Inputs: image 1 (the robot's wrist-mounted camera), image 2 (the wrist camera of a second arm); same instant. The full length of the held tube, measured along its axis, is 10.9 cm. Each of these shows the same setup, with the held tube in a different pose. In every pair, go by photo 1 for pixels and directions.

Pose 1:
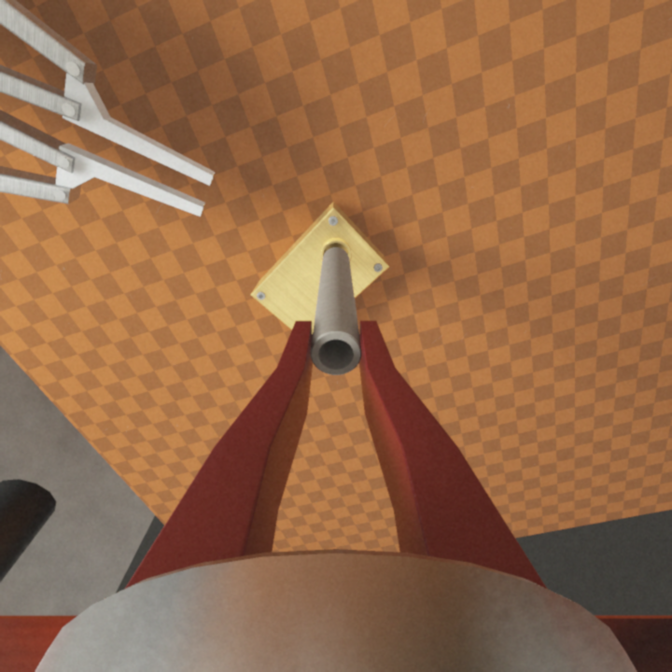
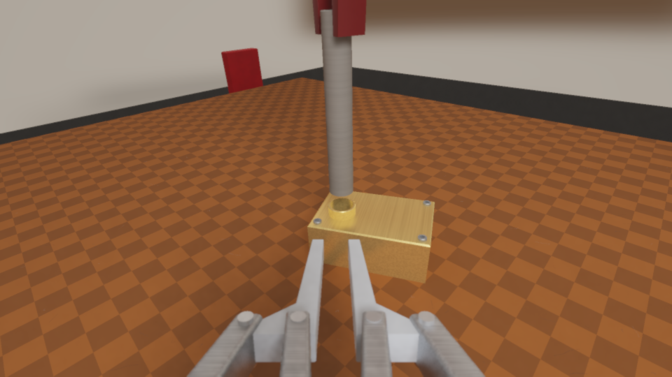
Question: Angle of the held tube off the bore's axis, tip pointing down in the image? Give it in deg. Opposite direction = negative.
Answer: 0

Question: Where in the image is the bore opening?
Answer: (336, 256)

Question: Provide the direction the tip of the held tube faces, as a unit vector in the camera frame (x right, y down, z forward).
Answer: [0.00, -0.47, 0.88]

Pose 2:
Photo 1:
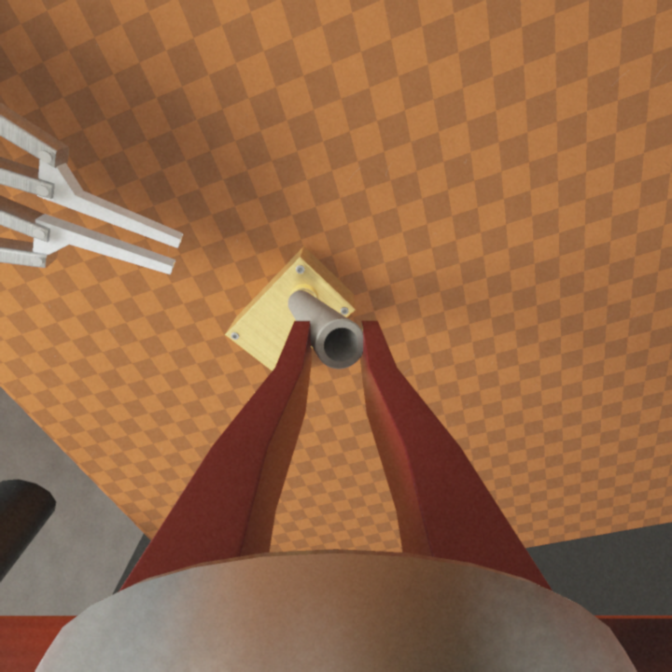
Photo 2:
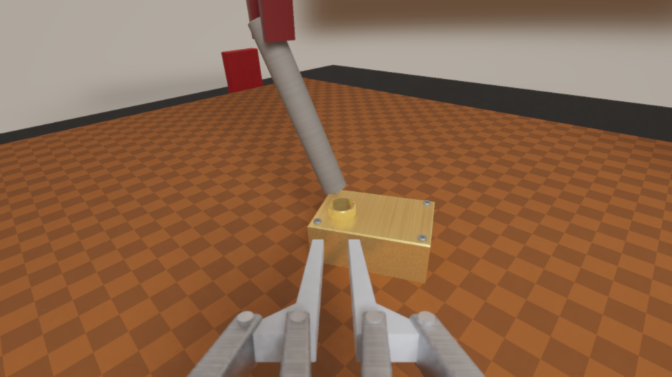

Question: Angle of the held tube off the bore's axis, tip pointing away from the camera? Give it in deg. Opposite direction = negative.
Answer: 18

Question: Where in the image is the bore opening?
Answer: (303, 301)

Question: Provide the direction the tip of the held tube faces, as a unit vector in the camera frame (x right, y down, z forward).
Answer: [-0.21, -0.21, 0.95]

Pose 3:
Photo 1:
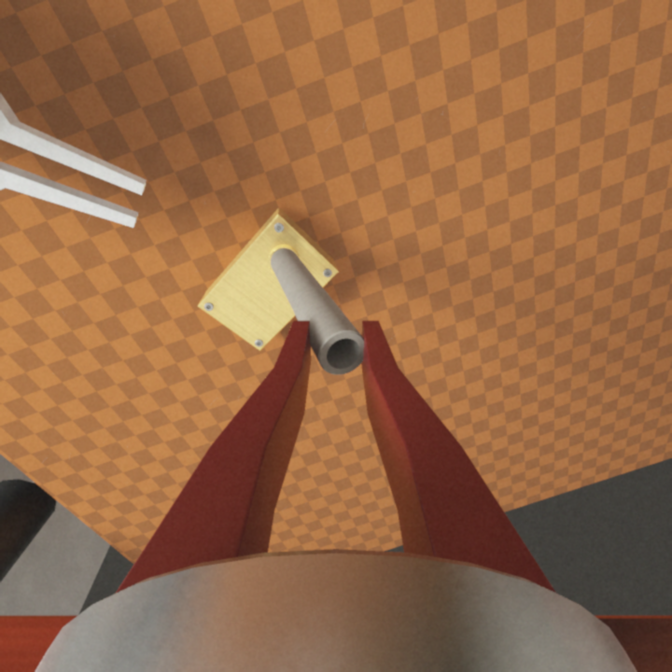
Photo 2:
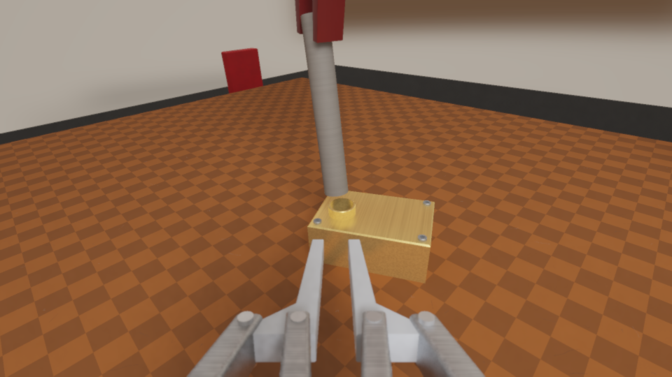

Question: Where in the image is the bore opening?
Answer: (284, 263)

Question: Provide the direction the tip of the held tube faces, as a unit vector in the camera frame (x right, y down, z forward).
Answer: [-0.30, -0.45, 0.84]

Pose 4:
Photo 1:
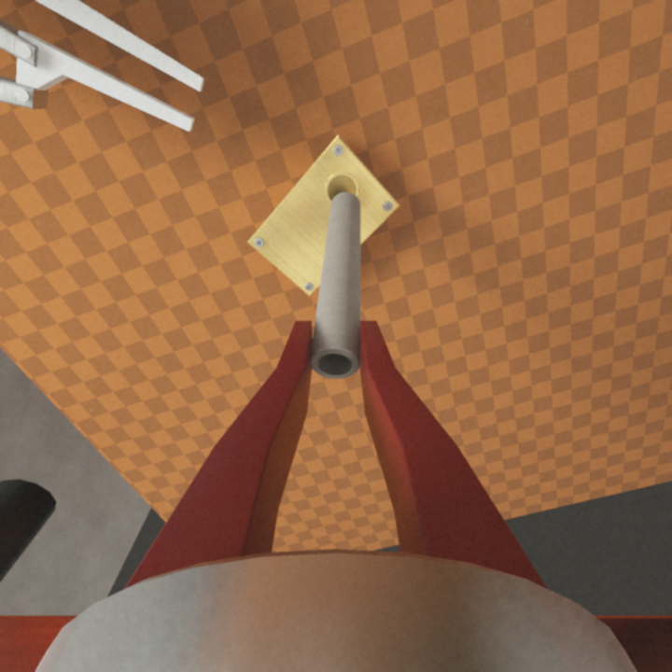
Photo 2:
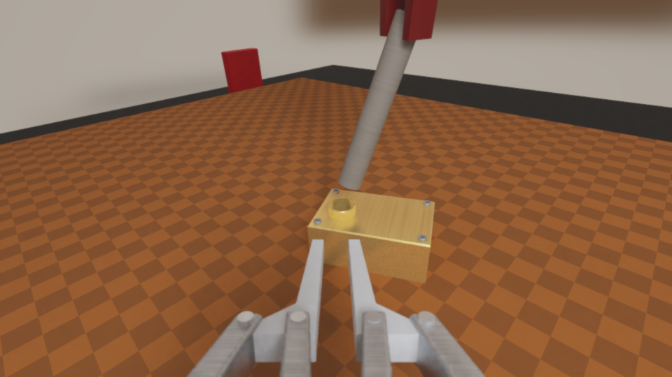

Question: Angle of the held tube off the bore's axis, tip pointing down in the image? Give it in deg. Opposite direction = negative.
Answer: -19

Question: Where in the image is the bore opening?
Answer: (342, 190)

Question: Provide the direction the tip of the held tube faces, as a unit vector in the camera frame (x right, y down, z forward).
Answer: [0.05, -0.73, 0.68]
